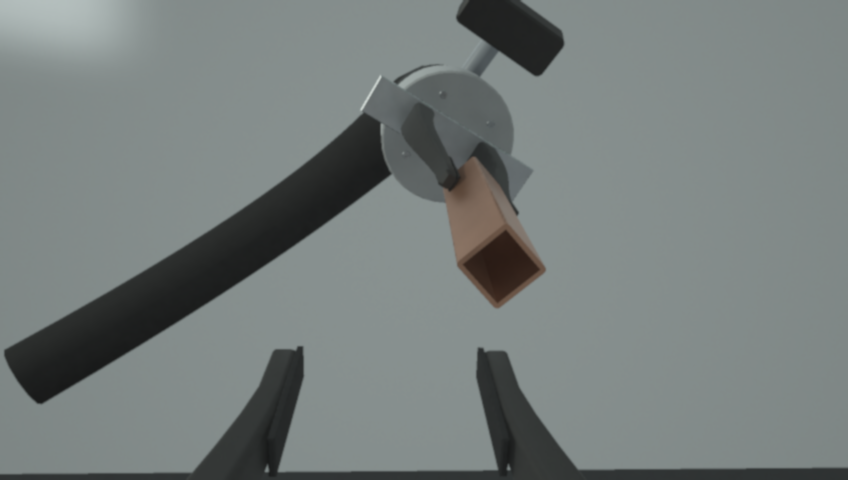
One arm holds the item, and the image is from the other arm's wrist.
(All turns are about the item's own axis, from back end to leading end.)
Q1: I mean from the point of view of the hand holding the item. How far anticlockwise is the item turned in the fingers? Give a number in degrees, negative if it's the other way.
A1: 18
